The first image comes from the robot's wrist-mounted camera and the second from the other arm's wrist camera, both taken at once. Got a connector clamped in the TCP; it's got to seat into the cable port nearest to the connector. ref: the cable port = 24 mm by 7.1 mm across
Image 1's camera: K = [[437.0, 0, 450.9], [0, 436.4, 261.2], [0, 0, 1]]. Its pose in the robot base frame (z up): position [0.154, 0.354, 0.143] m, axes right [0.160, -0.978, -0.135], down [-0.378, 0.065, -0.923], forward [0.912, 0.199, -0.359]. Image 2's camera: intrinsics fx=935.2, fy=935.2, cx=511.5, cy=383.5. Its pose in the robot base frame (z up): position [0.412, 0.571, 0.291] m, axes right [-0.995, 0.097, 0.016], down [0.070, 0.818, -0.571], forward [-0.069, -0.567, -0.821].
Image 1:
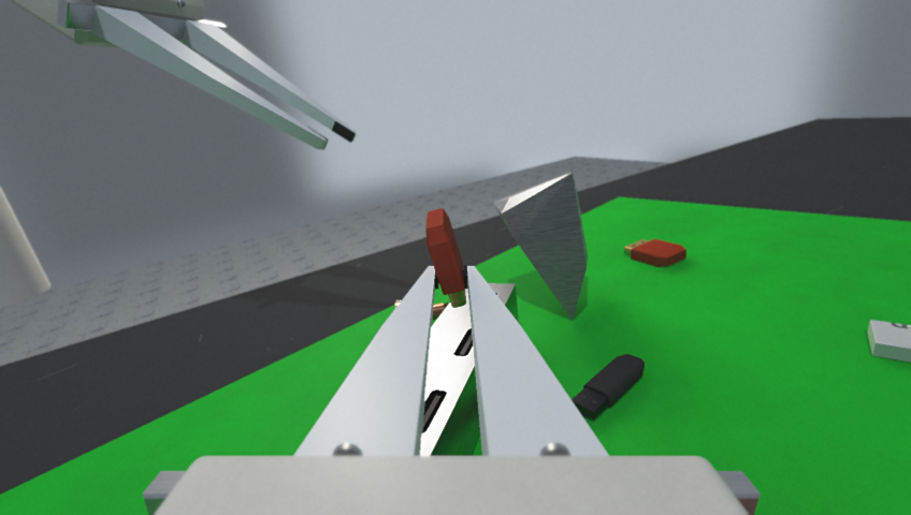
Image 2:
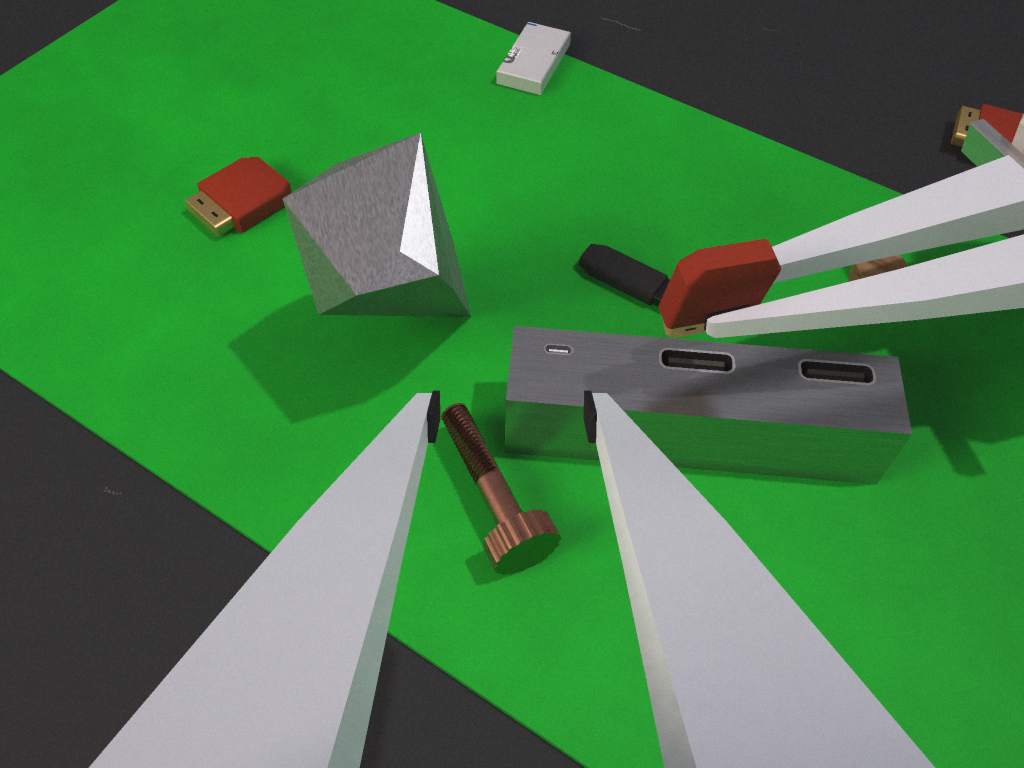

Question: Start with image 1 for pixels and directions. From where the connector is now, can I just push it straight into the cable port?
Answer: Not yet. Swing the connector's rear end 8.0 degrees to the right and 2.7 degrees further from the camera, pivoting on its leading end. Turn it 20.2 degrees clockwise, as seen from its rear end. Shift the connector 1.1 mm to the right and 4.3 mm nearer to the camera. Then push it straight in.
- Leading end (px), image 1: (458, 294)
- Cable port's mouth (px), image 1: (467, 341)
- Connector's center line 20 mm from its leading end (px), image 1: (446, 255)
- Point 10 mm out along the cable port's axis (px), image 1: (465, 323)
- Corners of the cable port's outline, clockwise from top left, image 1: (468, 328), (482, 328), (467, 357), (451, 355)
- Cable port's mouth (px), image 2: (697, 360)
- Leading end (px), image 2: (698, 324)
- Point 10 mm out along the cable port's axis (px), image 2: (702, 342)
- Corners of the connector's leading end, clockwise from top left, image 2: (661, 321), (729, 309), (736, 327), (667, 339)
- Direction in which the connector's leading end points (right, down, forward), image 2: [-0.10, 0.47, 0.88]
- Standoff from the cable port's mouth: 22.9 mm
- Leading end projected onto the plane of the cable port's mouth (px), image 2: (686, 366)
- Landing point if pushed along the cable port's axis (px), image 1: (464, 337)
